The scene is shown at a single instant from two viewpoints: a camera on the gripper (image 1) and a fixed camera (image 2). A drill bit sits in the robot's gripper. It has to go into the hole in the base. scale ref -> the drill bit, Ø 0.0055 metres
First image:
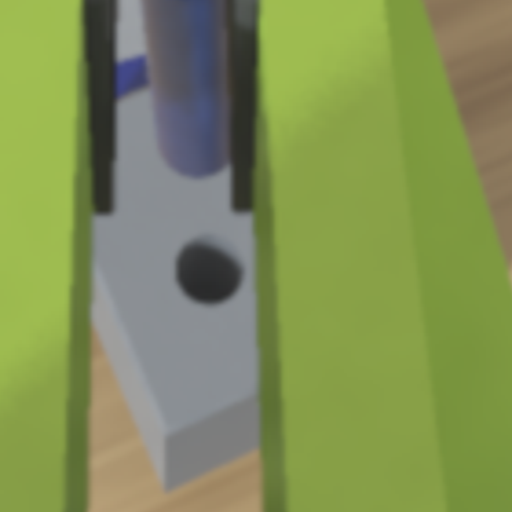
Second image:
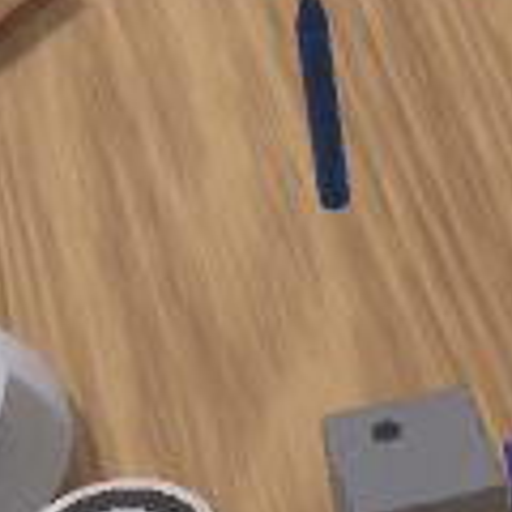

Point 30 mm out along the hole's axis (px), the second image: [368, 299]
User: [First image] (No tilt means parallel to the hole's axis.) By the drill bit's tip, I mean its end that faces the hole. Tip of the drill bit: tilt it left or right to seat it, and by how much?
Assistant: Left by 2°
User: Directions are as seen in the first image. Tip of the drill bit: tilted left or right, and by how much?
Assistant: Right by 2°
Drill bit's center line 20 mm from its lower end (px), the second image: [321, 101]
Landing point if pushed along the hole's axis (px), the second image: [366, 425]
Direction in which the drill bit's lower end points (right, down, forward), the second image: [0.05, 0.68, 0.73]
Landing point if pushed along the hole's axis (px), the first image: [194, 317]
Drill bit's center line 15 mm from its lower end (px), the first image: [193, 64]
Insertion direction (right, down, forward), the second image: [0.05, 0.66, 0.75]
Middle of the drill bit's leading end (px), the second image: [334, 202]
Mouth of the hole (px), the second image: [386, 431]
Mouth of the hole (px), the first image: [209, 269]
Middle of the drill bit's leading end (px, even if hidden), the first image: [198, 139]
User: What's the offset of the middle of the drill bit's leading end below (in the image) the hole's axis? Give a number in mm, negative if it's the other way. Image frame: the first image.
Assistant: 4
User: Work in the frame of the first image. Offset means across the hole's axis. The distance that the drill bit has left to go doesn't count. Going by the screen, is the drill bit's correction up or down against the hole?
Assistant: The correction is up on the screen.
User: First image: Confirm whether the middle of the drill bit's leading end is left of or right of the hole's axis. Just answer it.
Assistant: Left
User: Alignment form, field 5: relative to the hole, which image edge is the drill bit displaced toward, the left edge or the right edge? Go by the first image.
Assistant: Left edge
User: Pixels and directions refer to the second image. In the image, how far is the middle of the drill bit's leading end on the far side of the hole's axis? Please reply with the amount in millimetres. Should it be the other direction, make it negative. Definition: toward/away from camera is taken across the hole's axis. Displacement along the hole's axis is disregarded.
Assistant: 2
